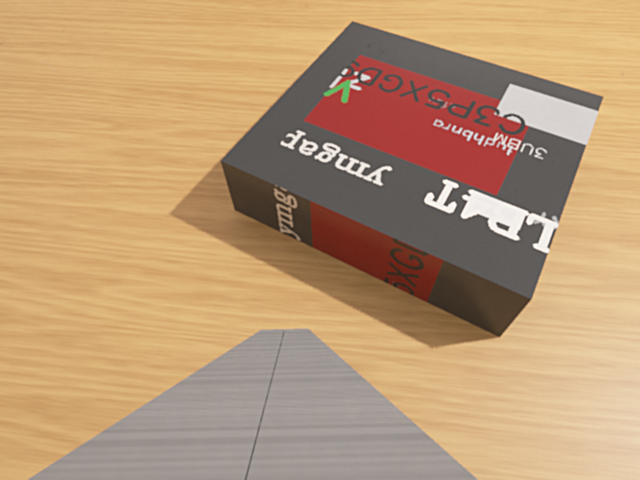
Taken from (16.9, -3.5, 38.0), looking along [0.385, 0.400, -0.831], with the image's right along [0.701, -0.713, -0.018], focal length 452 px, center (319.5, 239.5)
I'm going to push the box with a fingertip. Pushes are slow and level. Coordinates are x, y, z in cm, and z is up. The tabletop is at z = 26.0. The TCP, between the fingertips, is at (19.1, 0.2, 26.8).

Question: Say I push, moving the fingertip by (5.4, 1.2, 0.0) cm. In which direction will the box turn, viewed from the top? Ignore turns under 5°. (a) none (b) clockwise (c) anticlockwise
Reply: a

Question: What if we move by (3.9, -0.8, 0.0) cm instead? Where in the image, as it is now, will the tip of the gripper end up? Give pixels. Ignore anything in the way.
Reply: (408, 272)
